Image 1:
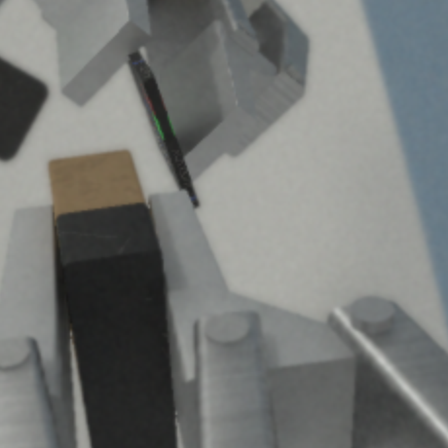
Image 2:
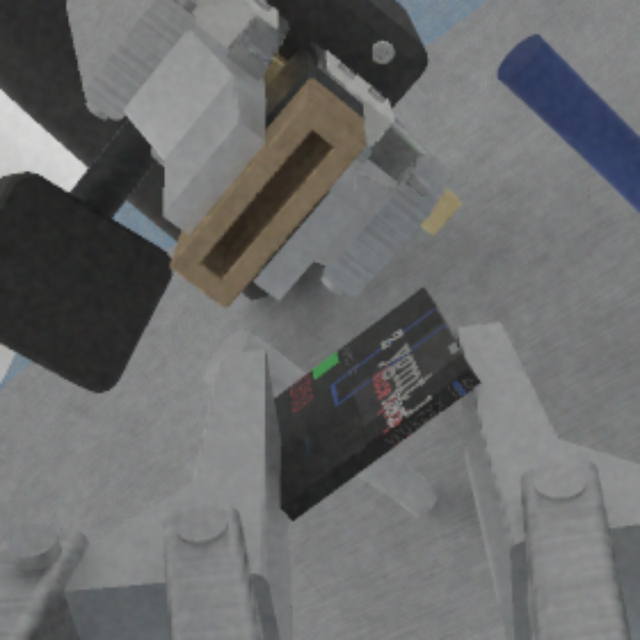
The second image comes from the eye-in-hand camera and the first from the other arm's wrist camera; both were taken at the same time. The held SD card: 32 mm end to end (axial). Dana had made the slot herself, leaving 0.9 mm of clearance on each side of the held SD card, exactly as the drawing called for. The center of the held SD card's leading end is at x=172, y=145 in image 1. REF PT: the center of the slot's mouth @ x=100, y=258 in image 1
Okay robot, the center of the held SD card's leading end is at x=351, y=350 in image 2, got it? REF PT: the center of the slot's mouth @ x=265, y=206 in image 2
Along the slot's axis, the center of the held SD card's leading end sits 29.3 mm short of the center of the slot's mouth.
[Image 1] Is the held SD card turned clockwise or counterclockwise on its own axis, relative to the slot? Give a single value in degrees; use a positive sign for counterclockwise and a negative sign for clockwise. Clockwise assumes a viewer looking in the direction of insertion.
-14
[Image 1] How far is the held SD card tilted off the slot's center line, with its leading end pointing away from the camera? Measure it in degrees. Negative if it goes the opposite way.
-8
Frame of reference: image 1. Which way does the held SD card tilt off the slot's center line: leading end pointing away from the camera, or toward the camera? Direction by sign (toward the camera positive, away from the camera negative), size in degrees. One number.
8
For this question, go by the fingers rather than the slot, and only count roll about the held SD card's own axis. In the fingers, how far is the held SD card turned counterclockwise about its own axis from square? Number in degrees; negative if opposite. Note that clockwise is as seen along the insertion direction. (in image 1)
30
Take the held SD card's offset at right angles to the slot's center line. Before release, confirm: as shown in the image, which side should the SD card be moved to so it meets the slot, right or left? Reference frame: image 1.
Left
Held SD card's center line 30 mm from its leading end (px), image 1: x=143, y=91
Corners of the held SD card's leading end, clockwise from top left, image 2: x=269, y=400, x=423, y=286, x=433, y=299, x=280, y=413
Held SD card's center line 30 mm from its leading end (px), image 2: x=377, y=439
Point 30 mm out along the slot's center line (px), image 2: x=252, y=282
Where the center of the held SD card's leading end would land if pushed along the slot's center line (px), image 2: x=348, y=267
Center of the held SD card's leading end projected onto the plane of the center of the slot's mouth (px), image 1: x=210, y=244
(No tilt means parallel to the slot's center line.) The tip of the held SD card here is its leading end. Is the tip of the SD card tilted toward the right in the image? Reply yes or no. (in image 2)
no
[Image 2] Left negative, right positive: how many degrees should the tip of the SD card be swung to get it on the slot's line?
4°
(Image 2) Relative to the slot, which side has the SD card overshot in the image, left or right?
Right
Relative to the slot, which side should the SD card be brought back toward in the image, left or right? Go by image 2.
Left
